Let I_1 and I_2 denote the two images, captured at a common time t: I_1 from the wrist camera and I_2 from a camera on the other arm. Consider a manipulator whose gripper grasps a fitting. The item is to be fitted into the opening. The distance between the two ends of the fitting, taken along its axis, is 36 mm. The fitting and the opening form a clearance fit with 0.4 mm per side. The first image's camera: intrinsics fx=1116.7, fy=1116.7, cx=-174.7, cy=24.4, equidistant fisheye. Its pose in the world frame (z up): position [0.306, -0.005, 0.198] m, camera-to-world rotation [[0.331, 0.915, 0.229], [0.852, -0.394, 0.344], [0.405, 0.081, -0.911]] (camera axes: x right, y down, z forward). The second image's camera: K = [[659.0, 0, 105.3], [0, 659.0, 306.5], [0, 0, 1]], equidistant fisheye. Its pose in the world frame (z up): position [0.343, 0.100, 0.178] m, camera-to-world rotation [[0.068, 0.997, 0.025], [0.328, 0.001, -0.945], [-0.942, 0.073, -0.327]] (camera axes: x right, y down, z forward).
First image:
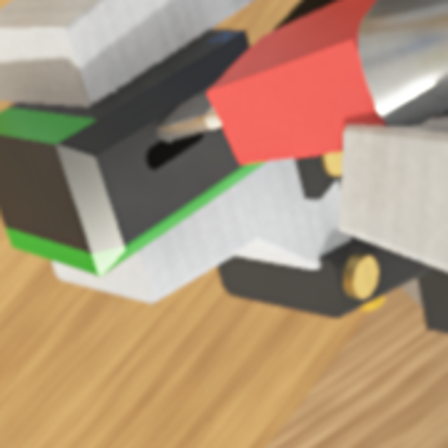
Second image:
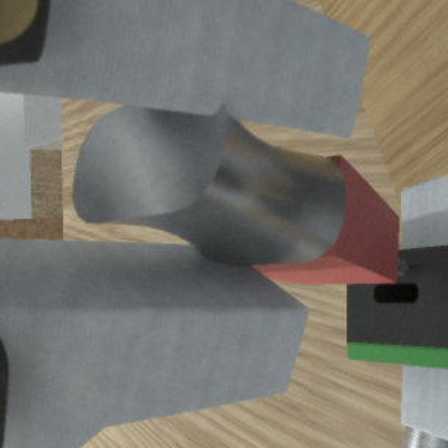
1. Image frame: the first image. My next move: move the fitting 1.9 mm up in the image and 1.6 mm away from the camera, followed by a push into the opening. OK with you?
Not yet. That move goes the wrong way. Swing the fitting's back end 19 deg down in the image and 11 deg toward the camera, pivoting on its tip. Move the fitting 1.9 mm down in the image and 1.6 mm away from the camera. Then push it straight in.
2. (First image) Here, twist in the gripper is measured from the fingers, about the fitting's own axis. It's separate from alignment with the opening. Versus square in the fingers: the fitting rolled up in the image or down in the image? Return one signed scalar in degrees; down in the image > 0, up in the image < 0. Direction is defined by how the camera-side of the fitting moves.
+24
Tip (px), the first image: (172, 121)
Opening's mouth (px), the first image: (175, 144)
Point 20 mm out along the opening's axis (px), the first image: (353, 169)
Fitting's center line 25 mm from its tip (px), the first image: (438, 40)
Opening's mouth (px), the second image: (395, 293)
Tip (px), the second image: (385, 270)
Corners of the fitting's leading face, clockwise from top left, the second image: (365, 266), (407, 264), (407, 275), (364, 276)
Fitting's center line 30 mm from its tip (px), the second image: (201, 182)
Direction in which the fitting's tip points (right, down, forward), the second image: [0.77, 0.18, 0.62]
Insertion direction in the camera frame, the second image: [0.94, 0.00, 0.34]
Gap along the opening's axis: 1.0 mm
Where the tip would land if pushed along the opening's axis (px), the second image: (392, 270)
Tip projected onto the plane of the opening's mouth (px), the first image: (164, 120)
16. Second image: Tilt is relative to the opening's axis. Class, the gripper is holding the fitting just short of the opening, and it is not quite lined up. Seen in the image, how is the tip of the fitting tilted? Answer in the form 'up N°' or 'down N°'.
down 11°
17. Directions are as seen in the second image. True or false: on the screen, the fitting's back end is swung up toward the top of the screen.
True
